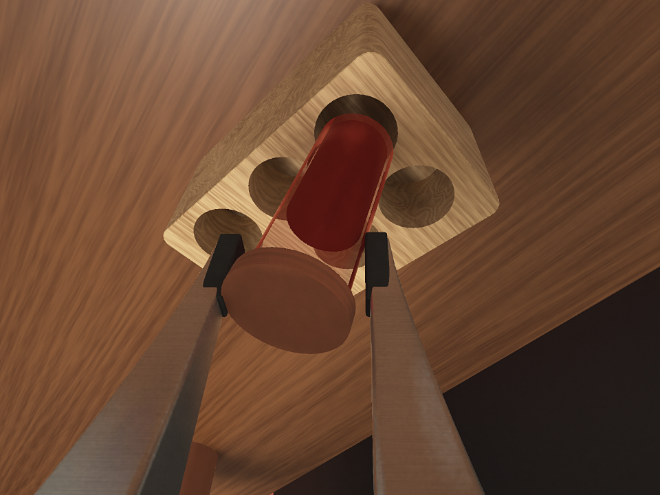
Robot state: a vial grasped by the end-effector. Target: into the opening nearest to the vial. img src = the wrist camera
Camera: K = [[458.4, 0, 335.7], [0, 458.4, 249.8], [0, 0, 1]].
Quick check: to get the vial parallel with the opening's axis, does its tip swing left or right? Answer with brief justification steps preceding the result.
Tip at (356,147)
50 mm back along its center line: (318,235)
If it were straight, that would be at (355,233)
The difference has a component of 37.4 px left
At about 3.47 px/mm, that's 37.4 / 3.47 = 10.8 mm
Its rear end leans asin(10.8 / 50) = 12° that way, so its tip points right
Answer: left

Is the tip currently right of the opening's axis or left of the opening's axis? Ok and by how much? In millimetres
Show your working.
Tip at (356,147), opening at (355,134)
Gap along the axis ≈ 4.0 mm
Pushed straight in, it lands at (356,142)
Its miss has a component of 0.5 px right
Scale that way ≈ 2.69 px/mm
Offset = 0.5 / 2.69 = 0.2 mm
Answer: right, 0.2 mm

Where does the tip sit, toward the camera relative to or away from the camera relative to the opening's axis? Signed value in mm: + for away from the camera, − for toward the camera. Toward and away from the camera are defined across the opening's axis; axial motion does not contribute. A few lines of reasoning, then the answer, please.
Tip at (356,147), opening at (355,134)
Gap along the axis ≈ 4.0 mm
Pushed straight in, it lands at (356,142)
Its miss has a component of 7.4 px away from the camera
Scale that way ≈ 2.46 px/mm
Offset = 7.4 / 2.46 = 3.0 mm
Answer: 3.0

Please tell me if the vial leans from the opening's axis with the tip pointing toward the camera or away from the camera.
toward
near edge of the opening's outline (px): (356,94)
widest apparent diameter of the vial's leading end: 68 px
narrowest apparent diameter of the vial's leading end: 58 px
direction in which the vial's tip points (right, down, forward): [0.25, -0.67, 0.70]
